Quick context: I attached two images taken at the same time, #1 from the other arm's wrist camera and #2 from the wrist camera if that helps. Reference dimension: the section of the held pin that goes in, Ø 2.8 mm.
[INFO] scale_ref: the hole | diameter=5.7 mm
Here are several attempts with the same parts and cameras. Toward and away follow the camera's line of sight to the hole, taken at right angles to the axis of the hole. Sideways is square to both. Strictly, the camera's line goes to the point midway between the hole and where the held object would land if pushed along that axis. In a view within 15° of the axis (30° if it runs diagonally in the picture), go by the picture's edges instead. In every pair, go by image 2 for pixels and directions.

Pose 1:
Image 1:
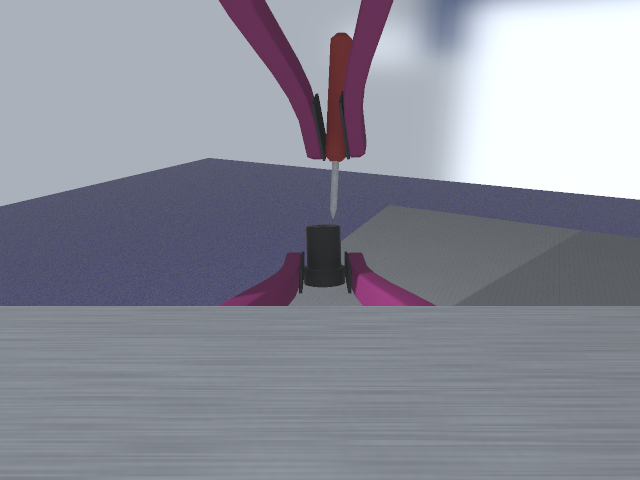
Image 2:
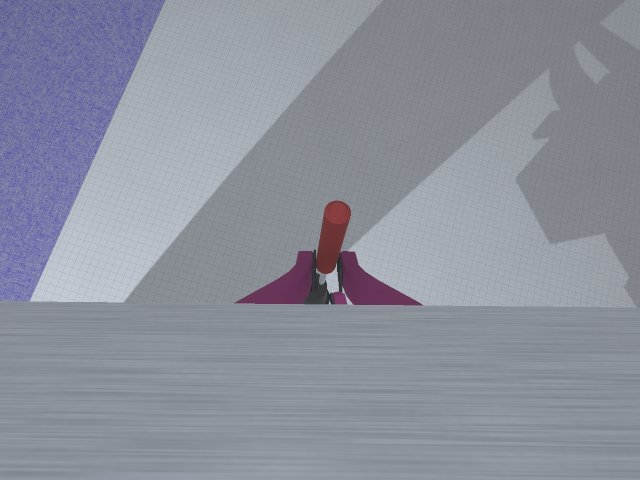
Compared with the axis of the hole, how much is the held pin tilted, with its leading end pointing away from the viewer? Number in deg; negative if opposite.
0
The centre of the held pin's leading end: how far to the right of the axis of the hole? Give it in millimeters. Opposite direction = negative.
+4.2
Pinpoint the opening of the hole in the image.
[312, 286]

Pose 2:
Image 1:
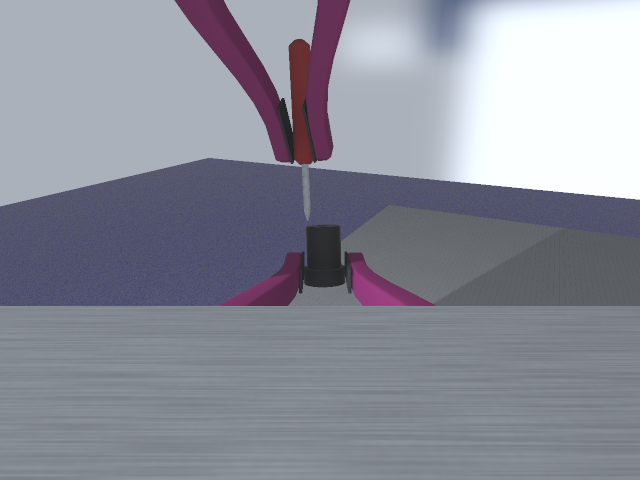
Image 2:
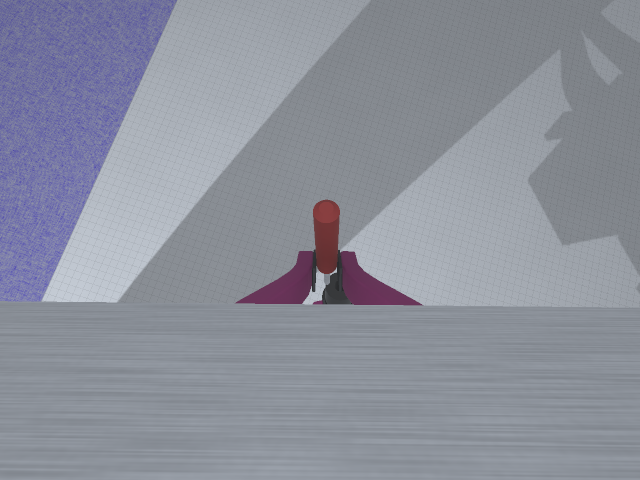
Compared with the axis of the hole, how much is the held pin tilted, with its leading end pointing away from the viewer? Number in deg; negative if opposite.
0
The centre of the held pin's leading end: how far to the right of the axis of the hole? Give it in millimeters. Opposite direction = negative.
-6.3
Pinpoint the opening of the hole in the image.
[340, 285]

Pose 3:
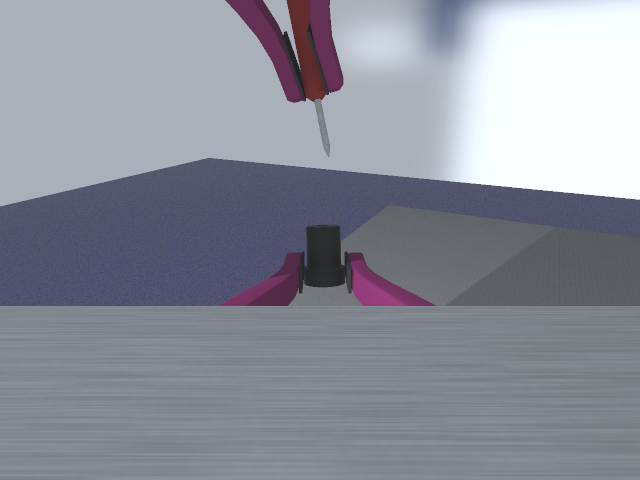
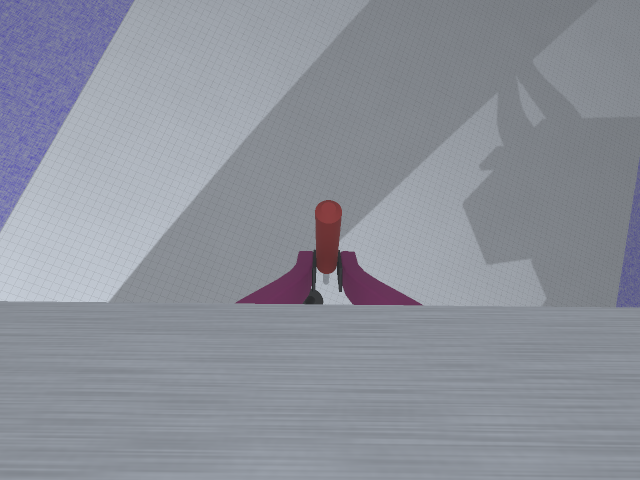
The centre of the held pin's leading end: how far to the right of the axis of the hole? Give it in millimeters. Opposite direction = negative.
+2.7
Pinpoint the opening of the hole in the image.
[310, 300]

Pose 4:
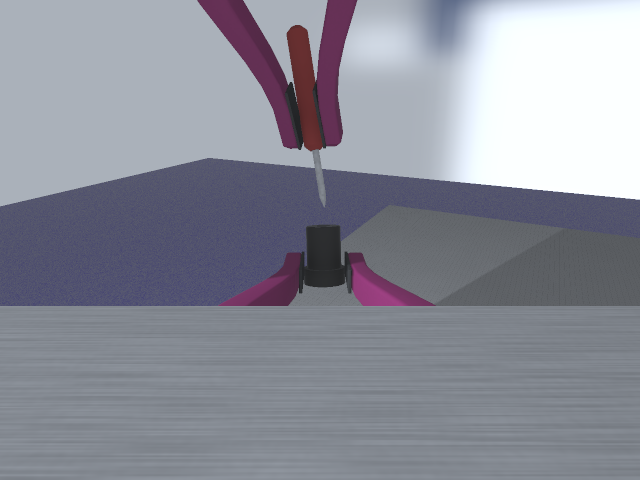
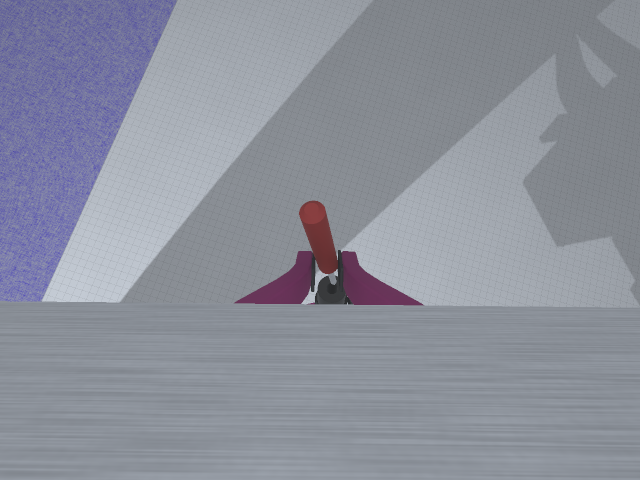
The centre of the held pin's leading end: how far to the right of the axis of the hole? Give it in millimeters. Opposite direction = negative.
+1.0
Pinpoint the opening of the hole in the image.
[332, 288]

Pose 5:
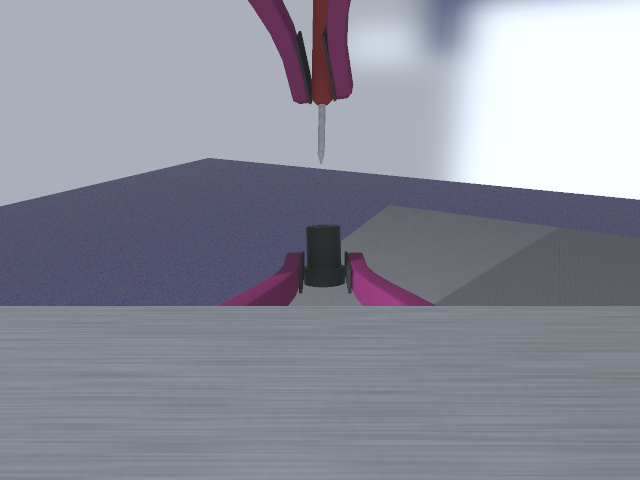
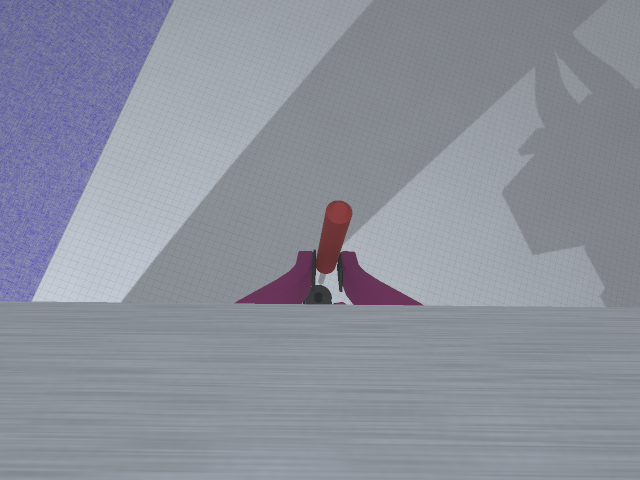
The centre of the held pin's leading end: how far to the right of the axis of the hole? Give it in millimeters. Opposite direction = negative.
+0.3
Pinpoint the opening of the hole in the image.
[318, 297]
